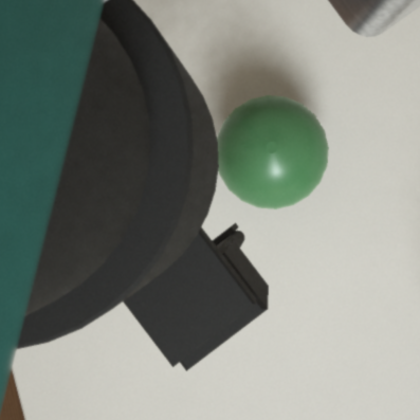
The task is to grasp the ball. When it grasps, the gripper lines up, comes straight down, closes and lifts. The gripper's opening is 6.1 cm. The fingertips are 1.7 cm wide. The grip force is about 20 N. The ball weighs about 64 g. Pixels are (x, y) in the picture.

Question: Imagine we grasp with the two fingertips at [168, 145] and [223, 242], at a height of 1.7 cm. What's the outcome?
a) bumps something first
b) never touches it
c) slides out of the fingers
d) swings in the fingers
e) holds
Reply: b
